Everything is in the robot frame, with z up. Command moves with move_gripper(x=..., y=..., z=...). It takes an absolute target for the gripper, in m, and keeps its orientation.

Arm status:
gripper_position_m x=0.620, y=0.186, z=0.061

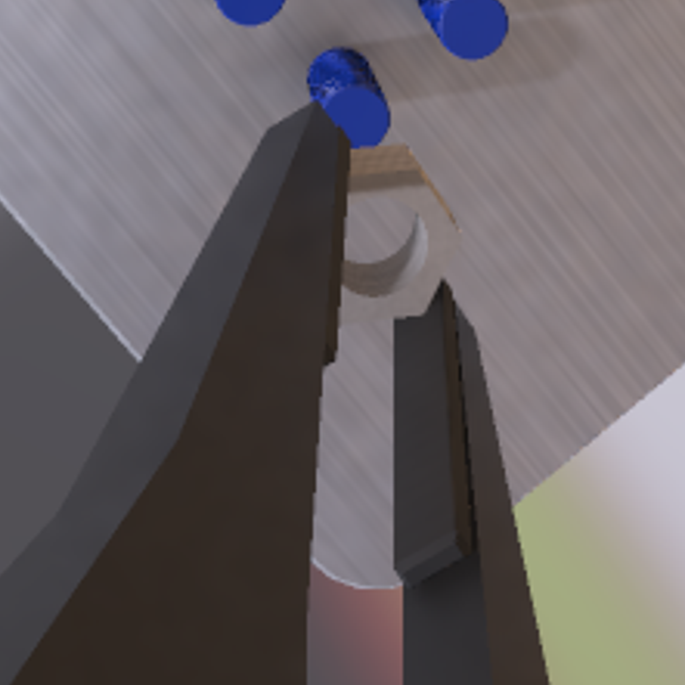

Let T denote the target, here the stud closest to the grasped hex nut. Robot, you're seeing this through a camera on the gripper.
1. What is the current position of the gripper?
x=0.620, y=0.186, z=0.061

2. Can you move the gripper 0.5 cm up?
move_gripper(x=0.620, y=0.186, z=0.066)
